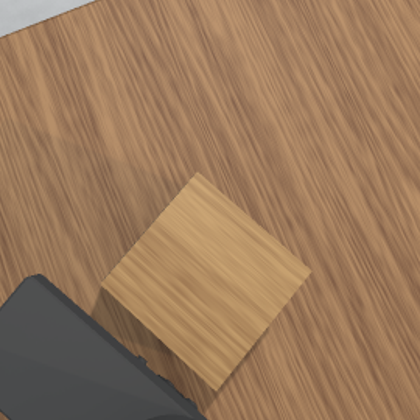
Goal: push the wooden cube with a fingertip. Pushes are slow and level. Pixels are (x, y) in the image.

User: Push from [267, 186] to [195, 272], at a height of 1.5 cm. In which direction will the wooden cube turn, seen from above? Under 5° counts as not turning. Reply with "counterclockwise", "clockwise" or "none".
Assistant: none
